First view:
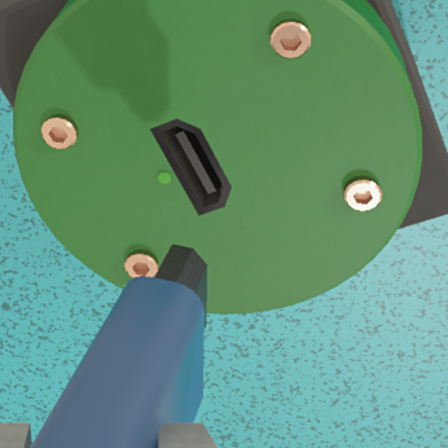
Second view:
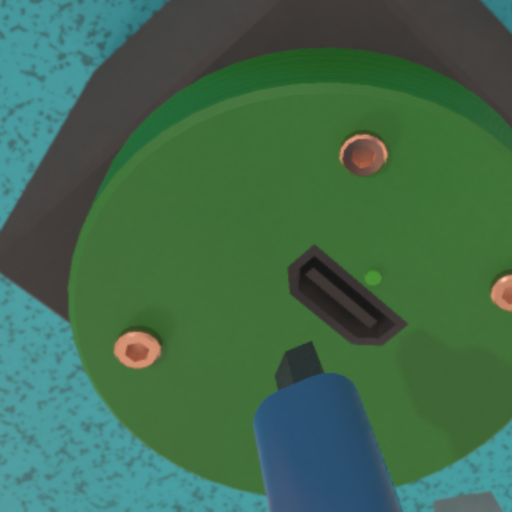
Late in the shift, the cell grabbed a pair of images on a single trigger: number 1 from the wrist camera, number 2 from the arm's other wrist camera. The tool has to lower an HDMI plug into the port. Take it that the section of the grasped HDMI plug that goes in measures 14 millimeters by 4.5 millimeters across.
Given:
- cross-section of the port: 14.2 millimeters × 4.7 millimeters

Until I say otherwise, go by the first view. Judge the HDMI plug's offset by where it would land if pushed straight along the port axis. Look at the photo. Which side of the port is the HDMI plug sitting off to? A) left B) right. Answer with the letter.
B
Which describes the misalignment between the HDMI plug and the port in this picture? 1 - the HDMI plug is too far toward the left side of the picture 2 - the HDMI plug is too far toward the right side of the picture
2
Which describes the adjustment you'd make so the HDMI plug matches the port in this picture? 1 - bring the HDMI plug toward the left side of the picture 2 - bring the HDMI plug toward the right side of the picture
1
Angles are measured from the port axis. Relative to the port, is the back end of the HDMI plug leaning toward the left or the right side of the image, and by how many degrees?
Toward the left side, 11 degrees
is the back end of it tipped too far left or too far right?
left
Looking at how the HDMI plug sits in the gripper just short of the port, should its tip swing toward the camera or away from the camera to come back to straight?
Its tip should swing 3° away from the camera.
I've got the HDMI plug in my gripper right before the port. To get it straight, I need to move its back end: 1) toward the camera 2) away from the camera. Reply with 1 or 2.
1
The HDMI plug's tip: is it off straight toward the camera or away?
Toward, by 3°.
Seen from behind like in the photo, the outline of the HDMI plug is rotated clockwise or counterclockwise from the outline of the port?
clockwise
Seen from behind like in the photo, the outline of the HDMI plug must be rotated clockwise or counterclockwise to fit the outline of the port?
counterclockwise
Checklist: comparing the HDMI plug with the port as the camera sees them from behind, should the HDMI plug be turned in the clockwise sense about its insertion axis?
No
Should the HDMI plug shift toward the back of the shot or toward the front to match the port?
Toward the front
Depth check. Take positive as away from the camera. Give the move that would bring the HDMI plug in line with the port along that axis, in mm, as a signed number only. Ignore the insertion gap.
-4.1
